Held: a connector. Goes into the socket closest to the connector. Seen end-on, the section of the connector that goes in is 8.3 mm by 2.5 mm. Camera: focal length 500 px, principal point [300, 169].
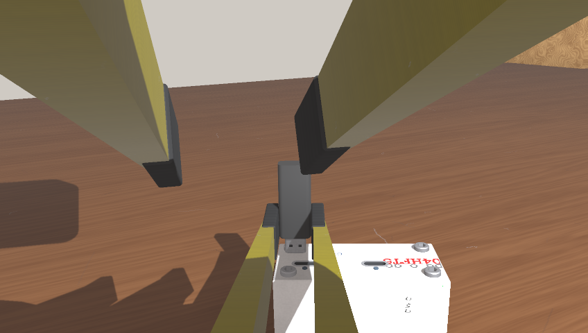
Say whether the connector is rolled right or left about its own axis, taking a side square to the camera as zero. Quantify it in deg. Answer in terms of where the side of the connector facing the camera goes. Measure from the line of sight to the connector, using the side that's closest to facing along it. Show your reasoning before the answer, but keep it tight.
Across its lower end, its midline runs from [285, 251] to [305, 251]
Square to the camera, that would run from [285, 252] to [305, 251]
So it's rolled about 2° left
Answer: Left, 2°

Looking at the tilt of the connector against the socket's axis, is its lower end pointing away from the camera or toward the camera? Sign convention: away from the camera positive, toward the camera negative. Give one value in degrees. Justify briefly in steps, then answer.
Lower end at [295, 251]
30 mm back along its center line: [294, 179]
If it were straight, that would be at [294, 180]
The difference has a component of 0.2 px away from the camera
At about 0.81 px/mm, that's 0.2 / 0.81 = 0.2 mm
Its back end leans asin(0.2 / 30) = 0° that way
Answer: 0

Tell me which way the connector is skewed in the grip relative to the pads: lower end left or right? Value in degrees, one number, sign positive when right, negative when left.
0

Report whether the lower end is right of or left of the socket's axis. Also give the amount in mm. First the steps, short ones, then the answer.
Lower end at [295, 251], socket at [305, 263]
Gap along the axis ≈ 4.2 mm
Pushed straight in, it lands at [295, 261]
Its miss has a component of 9.3 px left
Scale that way ≈ 2.51 px/mm
Offset = 9.3 / 2.51 = 3.7 mm
Answer: Left, 3.7 mm

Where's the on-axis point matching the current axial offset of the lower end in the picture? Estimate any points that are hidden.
[305, 253]
